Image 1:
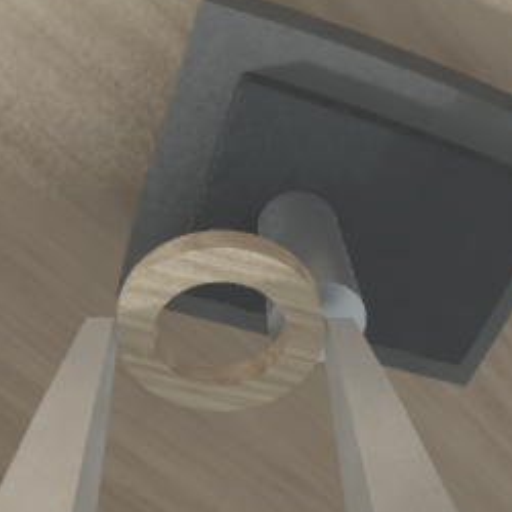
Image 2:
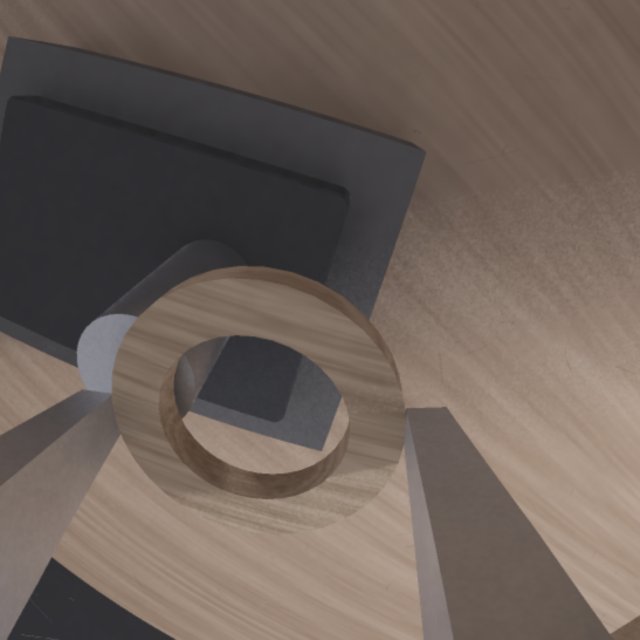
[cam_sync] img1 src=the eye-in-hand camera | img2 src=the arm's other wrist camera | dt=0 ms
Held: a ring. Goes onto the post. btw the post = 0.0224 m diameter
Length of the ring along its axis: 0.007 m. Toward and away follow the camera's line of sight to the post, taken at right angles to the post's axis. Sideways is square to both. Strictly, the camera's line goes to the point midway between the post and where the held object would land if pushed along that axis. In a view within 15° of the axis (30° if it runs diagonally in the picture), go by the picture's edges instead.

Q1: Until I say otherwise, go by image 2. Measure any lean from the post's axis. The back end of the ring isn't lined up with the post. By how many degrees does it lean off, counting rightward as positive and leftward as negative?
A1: -2°
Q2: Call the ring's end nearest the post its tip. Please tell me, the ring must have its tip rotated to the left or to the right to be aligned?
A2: To the left.
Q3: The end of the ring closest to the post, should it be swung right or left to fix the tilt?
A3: It should be swung left.
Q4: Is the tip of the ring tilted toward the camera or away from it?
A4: away
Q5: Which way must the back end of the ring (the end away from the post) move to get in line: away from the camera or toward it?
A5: Away from the camera
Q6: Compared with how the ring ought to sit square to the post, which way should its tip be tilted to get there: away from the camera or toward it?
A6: Toward it
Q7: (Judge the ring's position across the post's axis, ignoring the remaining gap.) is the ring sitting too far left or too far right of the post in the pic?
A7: too far right
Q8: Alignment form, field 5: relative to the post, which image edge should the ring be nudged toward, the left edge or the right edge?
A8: Left edge
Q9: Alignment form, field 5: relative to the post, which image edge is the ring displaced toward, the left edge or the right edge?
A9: Right edge
